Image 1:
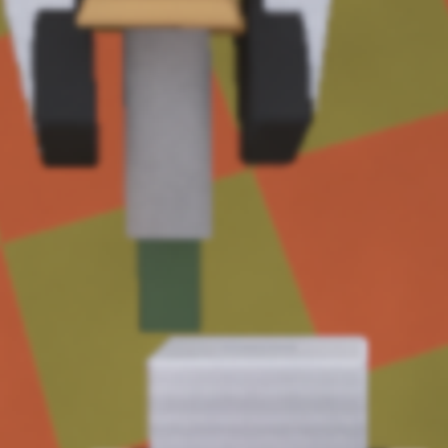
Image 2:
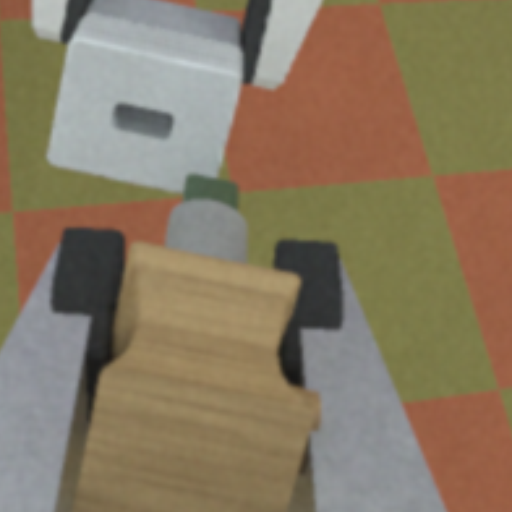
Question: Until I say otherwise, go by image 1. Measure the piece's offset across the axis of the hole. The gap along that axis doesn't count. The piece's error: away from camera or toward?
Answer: Away from the camera.
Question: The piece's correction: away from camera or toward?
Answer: Toward the camera.
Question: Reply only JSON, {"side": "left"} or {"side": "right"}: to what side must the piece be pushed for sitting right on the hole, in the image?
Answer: {"side": "right"}
